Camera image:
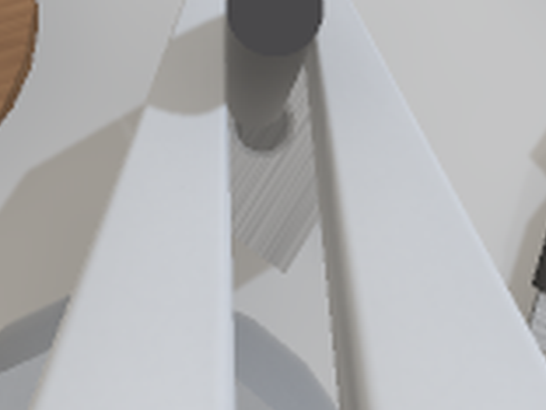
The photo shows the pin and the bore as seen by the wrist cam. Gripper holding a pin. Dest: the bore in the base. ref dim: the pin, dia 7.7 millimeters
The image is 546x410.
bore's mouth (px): [262, 123]
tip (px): [255, 97]
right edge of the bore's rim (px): [289, 123]
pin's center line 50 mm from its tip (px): [270, 28]
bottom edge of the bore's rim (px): [262, 151]
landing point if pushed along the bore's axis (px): [262, 114]
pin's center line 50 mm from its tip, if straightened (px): [239, 54]

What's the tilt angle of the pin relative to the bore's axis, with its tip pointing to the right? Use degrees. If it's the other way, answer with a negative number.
-3

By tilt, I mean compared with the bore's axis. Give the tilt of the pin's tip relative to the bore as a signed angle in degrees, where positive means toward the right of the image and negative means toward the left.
-3°

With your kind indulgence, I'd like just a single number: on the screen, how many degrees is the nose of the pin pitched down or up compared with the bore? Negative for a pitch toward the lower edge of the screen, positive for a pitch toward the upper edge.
-2°

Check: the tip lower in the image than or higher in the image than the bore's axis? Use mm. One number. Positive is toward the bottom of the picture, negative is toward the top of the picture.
-1.4

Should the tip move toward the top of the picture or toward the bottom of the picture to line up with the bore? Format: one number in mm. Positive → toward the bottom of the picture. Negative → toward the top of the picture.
1.4
